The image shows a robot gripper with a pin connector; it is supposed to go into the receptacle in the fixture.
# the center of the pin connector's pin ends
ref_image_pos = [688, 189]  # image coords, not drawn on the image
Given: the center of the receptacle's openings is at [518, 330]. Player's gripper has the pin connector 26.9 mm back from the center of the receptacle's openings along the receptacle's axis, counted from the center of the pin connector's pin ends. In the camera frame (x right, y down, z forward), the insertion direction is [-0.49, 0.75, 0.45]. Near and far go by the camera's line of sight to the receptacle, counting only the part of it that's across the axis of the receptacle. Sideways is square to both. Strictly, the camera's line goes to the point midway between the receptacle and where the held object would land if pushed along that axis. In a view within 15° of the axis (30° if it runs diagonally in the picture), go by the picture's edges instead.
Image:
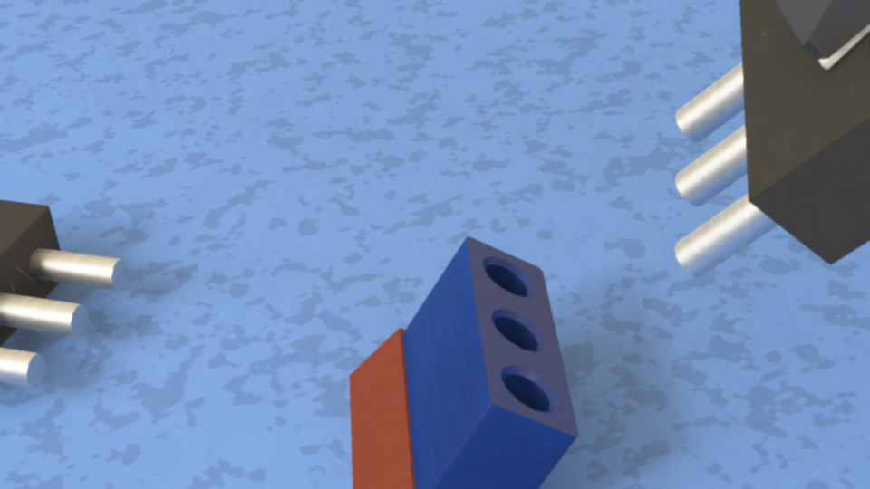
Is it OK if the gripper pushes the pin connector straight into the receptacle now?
No. Swing the pin connector's back end 16.3 degrees left and 8.8 degrees to the far side, pivoting on its leading end. Turn it 2.1 degrees counterclockwise, as seen from its back end. Move the pin connector 7 mm left and 3 mm to the near side. Then push it straight in.

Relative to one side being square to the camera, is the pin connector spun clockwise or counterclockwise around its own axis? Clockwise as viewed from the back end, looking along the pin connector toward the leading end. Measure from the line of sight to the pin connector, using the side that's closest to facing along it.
counterclockwise
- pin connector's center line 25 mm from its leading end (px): [854, 71]
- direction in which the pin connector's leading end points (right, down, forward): [-0.64, 0.50, 0.58]
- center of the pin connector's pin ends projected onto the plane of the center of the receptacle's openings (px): [570, 351]
